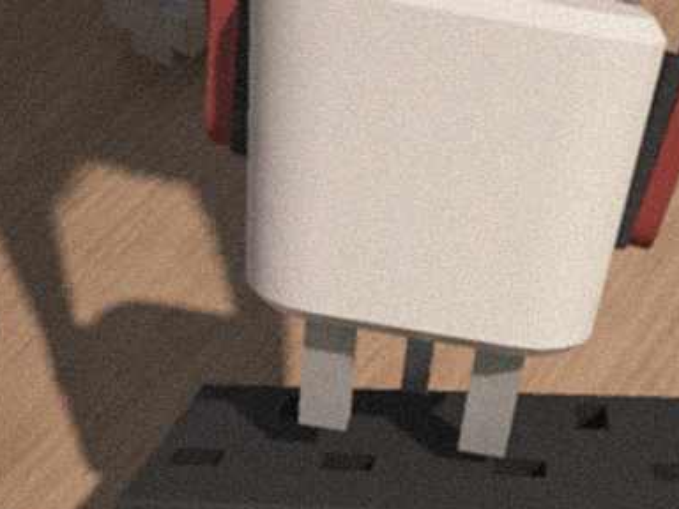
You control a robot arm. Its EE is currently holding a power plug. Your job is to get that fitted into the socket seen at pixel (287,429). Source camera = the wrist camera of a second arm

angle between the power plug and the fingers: 4 degrees
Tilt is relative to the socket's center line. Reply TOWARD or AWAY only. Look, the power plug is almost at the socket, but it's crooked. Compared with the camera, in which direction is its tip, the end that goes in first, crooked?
AWAY
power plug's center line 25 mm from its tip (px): (433, 236)
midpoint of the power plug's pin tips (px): (410, 405)
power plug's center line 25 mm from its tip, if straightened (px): (405, 232)
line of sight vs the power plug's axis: 63 degrees
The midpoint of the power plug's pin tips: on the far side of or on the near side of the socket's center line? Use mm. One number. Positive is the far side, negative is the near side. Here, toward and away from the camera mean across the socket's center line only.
-4
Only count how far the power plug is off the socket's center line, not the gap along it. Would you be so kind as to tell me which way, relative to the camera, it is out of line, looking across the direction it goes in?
Toward the camera
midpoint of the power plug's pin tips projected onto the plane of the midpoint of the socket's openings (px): (411, 433)
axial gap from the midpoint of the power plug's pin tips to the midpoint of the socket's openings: 5 mm
